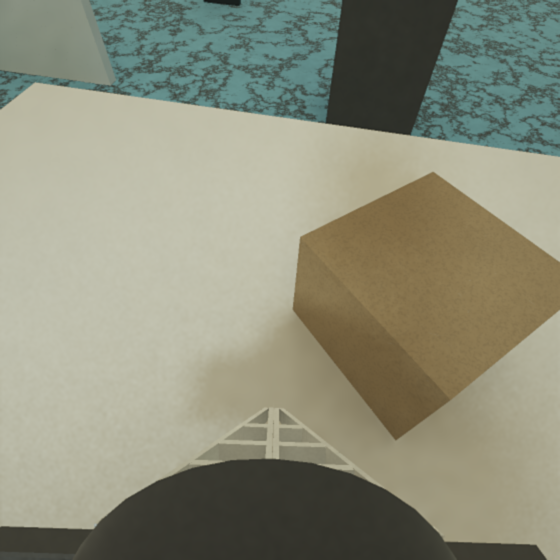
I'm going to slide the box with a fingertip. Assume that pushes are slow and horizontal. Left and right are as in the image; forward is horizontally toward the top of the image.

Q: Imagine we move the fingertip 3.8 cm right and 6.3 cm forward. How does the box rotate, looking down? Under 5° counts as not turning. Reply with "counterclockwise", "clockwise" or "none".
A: clockwise
